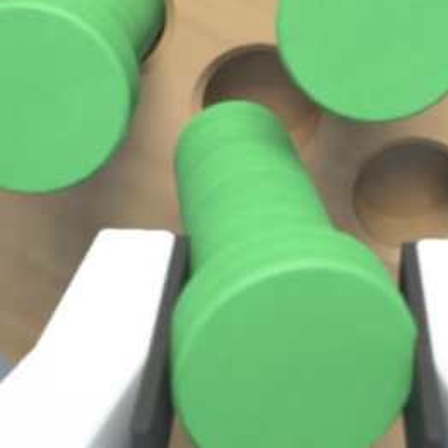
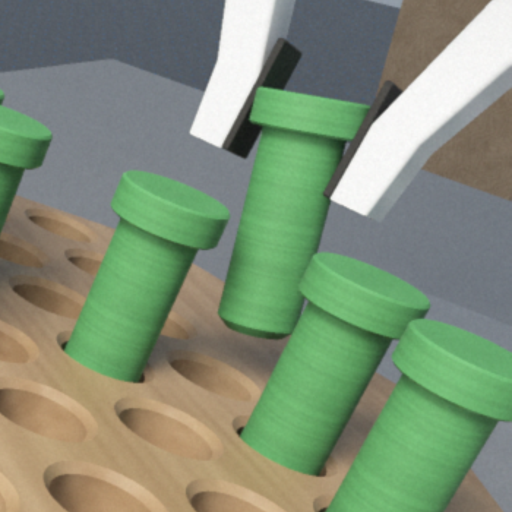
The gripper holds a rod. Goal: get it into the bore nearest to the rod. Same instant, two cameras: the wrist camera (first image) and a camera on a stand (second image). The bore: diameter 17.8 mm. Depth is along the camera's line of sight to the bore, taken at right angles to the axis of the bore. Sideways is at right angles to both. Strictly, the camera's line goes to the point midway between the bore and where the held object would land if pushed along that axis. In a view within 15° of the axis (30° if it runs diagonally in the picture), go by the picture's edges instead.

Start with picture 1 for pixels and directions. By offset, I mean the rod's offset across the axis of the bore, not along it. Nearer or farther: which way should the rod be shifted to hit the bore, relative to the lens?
Nearer
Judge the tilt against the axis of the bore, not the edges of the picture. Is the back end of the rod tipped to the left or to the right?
right
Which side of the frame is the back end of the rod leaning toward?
Right
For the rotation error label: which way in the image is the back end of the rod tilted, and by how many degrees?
Right, 12°
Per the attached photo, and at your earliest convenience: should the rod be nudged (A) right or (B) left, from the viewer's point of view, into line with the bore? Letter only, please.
A
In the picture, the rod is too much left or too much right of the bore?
Too much left
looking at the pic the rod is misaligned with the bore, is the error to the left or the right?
to the left
